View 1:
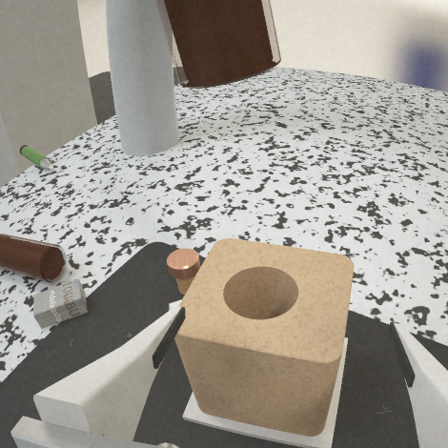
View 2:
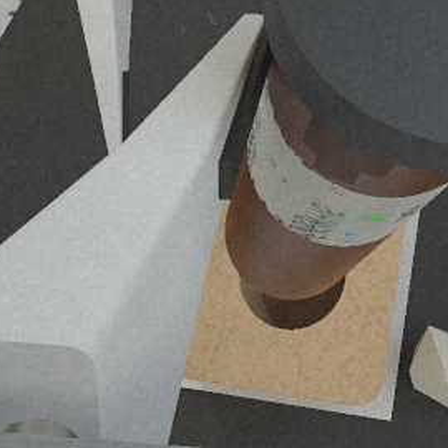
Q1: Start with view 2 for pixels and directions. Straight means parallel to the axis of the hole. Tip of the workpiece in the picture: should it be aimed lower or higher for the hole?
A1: higher
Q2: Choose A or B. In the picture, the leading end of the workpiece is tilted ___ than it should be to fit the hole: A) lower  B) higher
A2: A
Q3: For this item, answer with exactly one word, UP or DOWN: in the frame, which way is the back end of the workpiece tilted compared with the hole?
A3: UP
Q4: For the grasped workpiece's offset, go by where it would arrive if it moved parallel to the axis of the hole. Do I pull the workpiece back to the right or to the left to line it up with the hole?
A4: left
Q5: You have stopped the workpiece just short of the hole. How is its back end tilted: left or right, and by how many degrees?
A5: Right, 10°
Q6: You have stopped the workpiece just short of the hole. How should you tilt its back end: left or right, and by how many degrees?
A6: Left, 10°
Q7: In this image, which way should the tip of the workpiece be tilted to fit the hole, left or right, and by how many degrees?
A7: Right, 10 degrees
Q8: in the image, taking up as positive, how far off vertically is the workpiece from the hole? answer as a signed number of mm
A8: +2 mm
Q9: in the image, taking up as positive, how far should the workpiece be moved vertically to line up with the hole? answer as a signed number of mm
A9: -2 mm
